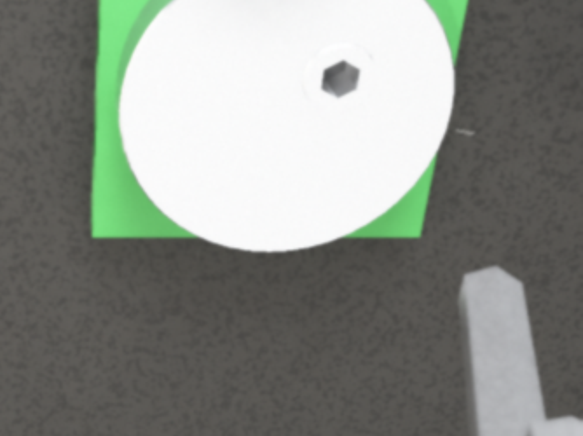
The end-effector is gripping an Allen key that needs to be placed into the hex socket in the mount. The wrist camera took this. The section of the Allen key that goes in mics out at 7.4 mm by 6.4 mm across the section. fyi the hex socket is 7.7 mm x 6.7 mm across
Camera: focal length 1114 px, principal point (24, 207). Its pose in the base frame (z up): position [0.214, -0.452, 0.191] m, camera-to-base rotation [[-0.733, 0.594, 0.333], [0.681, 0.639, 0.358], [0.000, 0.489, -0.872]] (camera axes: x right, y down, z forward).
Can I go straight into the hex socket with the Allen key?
No. Tilt the Allen key's rear end 16 deg to the right, pivoting on its leading end. Move the Allen key 3 mm toward the bottom of the picture. Then guide it straight in.
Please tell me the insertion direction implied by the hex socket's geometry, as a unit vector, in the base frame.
[0.00, 0.00, -1.00]
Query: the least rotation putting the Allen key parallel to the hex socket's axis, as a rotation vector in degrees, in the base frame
[-11, -12, 0]
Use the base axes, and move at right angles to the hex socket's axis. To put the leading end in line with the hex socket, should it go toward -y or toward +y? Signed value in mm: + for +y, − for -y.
3
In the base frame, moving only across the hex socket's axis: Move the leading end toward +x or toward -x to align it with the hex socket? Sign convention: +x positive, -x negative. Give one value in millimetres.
2
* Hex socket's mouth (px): (340, 79)
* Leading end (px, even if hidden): (489, 290)
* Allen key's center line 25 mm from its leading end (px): (506, 425)
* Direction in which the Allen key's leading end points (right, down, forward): [0.28, -0.48, 0.83]
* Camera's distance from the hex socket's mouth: 20.5 cm
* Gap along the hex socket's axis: 72 mm
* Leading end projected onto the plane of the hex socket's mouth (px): (340, 63)
